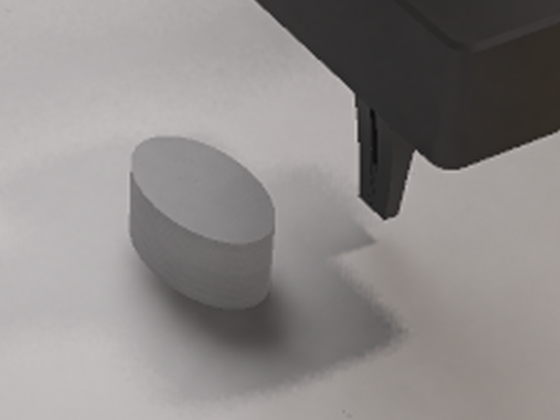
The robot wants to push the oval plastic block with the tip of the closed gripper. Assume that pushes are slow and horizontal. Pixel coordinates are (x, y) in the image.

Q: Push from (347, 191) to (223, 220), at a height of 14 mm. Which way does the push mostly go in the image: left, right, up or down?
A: left

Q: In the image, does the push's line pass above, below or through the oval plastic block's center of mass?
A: Through it

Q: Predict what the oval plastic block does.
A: It slides along with almost no turn.
